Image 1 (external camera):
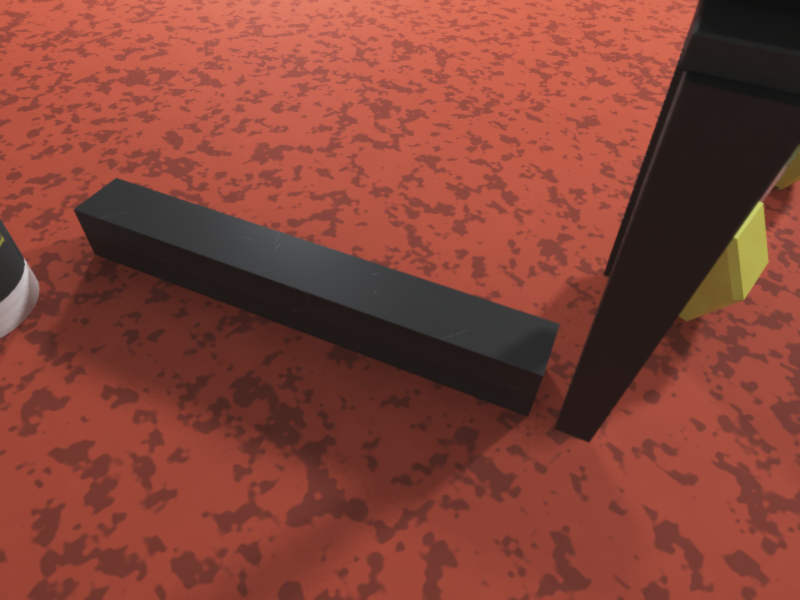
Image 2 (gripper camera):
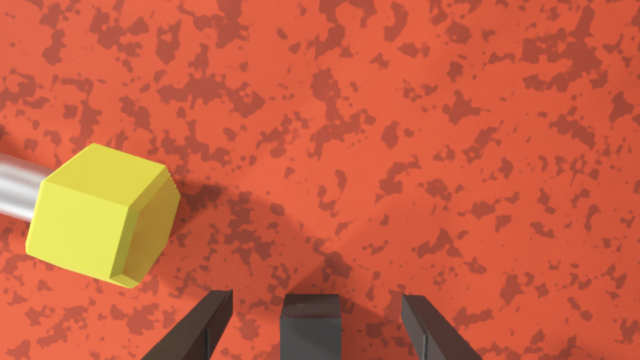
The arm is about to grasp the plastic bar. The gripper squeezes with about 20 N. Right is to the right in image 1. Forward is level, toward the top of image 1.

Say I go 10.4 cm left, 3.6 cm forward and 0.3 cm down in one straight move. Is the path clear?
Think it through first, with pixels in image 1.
Path of the gripper's tip: (598, 341) to (304, 265)
Height above the table: 4.2 cm to 4.0 cm
Nothing is in the way.
Answer: Yes.
